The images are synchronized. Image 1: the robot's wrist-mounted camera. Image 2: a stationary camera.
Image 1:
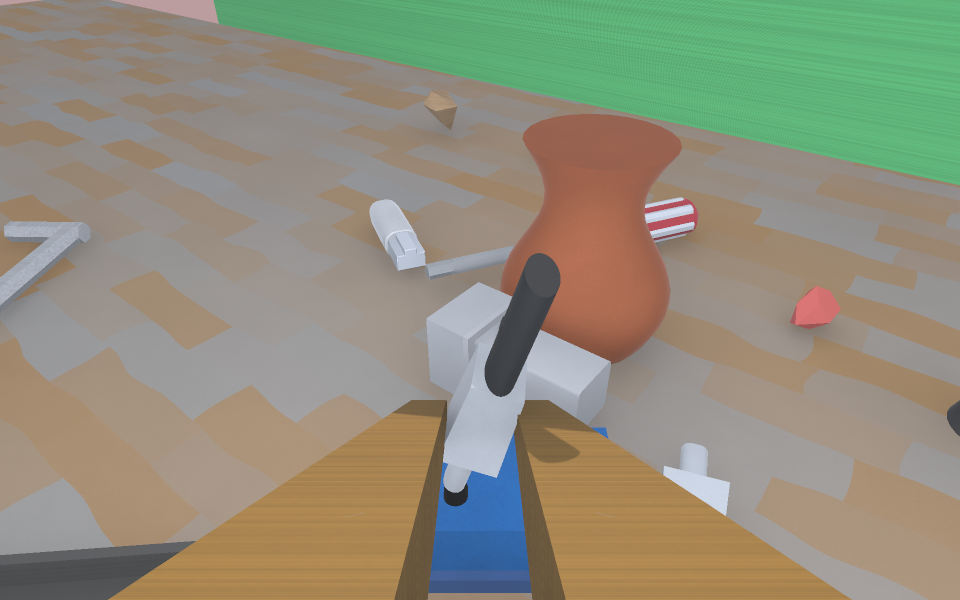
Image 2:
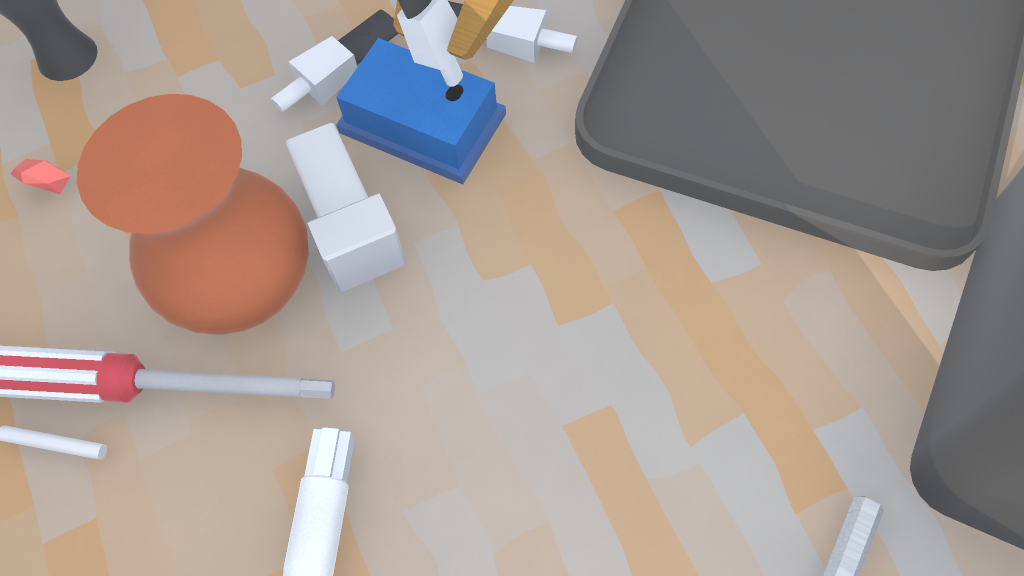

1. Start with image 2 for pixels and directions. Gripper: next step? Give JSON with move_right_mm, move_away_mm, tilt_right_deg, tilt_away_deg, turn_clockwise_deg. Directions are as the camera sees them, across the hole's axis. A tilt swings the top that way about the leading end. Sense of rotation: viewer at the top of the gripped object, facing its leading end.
{"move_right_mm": -0.9, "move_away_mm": -0.9, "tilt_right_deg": 13, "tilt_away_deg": -11, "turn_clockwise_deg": -7}

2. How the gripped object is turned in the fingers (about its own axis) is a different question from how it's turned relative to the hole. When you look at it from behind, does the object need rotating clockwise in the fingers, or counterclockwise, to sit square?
counterclockwise
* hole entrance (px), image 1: (455, 492)
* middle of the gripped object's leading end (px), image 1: (454, 479)
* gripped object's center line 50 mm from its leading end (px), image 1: (530, 301)
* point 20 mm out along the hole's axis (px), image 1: (453, 429)
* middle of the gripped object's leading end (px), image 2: (454, 79)
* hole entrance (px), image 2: (454, 92)
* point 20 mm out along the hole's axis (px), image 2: (448, 55)
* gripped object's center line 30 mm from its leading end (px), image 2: (423, 12)
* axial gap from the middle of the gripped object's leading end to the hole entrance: 6 mm
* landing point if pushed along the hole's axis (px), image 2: (456, 90)
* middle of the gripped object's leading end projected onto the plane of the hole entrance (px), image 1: (454, 496)

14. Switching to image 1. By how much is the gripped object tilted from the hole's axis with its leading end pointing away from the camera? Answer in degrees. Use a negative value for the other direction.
+2
